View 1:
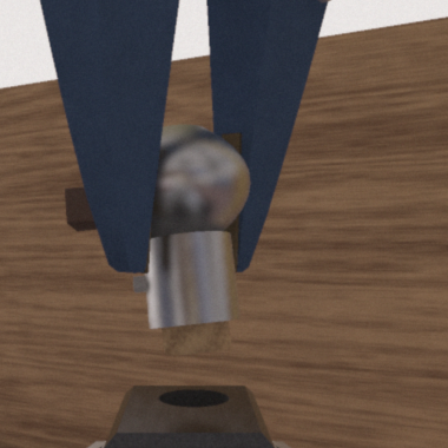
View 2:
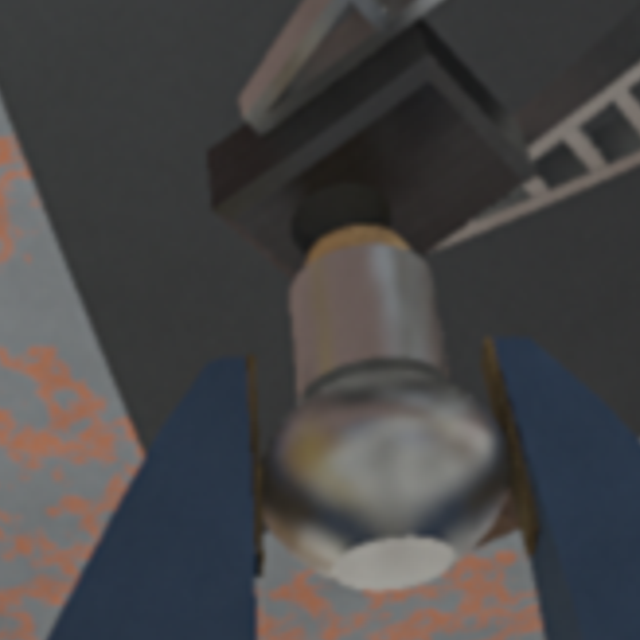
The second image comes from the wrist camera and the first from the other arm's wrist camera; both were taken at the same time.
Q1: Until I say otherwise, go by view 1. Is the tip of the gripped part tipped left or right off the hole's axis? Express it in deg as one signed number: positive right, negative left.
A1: 6
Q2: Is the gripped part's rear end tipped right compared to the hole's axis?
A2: no
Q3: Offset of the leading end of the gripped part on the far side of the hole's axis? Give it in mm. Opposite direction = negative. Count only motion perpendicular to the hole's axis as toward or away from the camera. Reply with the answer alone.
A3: -1.6
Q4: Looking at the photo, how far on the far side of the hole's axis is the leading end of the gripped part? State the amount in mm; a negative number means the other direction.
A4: -1.6
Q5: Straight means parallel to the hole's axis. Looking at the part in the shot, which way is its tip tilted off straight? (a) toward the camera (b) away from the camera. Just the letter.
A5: a
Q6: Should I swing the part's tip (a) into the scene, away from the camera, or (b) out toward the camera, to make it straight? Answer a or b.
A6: a
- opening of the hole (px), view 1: (193, 397)
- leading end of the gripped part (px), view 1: (198, 351)
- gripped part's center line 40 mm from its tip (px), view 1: (177, 158)
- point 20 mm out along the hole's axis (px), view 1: (193, 297)
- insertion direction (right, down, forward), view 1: [0.00, 1.00, -0.07]
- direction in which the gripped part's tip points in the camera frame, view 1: [0.10, 0.97, -0.21]
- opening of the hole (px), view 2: (341, 223)
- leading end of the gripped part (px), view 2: (357, 257)
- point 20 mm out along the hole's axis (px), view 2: (363, 321)
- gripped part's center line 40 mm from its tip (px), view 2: (389, 523)
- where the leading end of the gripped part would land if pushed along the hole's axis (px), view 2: (347, 214)
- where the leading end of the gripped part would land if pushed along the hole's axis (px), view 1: (198, 399)
